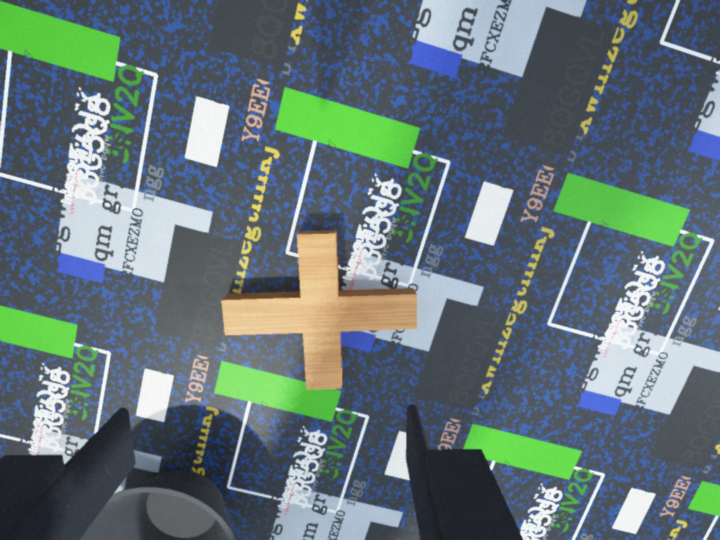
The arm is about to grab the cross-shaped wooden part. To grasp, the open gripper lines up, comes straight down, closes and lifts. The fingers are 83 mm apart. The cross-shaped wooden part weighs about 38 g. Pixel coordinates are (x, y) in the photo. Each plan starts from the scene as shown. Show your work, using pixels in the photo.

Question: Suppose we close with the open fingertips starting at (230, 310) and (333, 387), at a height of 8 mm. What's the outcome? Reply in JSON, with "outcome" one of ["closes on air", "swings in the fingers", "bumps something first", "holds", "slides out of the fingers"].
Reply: Way in: a finger hits the cross-shaped wooden part at (341, 383).
Answer: {"outcome": "bumps something first"}

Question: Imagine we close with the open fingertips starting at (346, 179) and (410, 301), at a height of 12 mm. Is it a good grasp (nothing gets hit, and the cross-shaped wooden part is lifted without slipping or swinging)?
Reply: Way in: a finger hits the cross-shaped wooden part at (397, 309).
Answer: No.
